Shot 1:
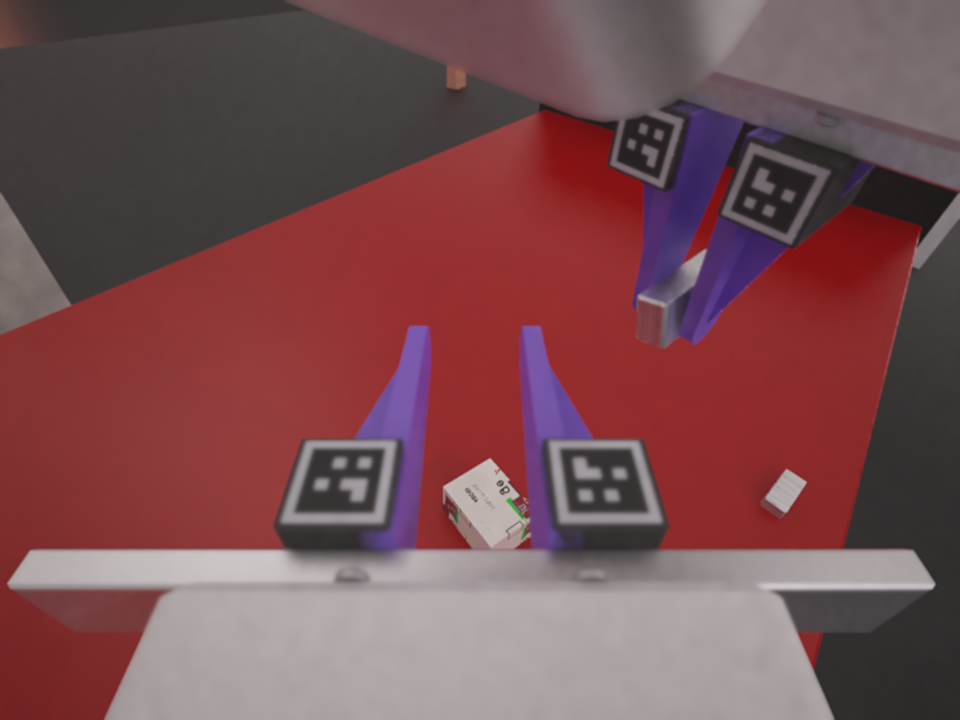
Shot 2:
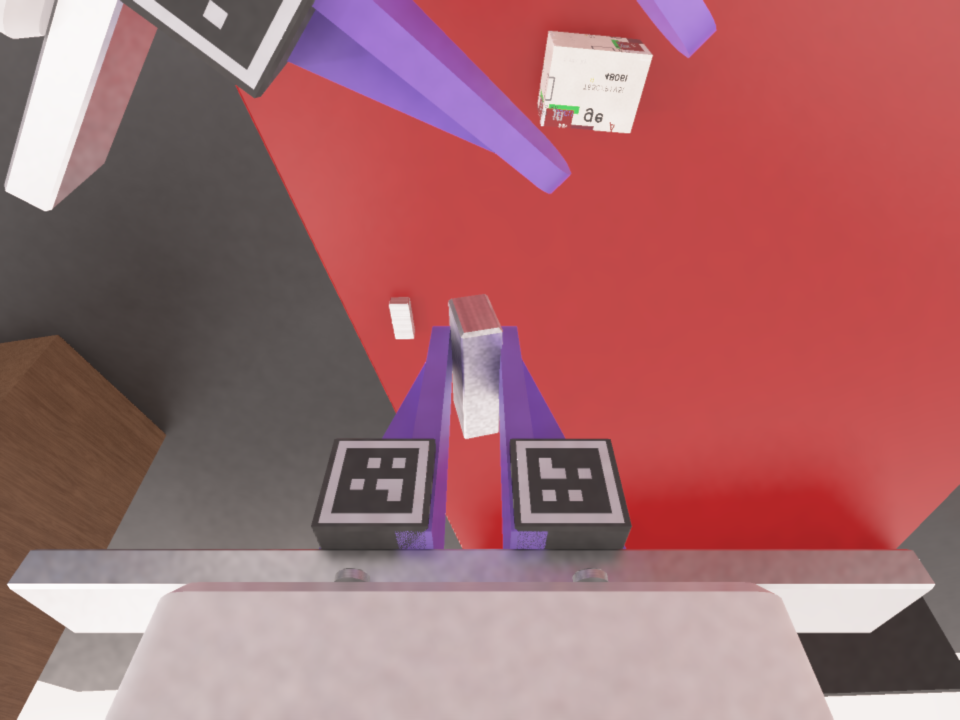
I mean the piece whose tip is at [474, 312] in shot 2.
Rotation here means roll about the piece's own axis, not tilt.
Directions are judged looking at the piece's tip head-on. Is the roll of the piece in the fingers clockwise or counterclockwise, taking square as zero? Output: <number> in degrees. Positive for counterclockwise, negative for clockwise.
13.9
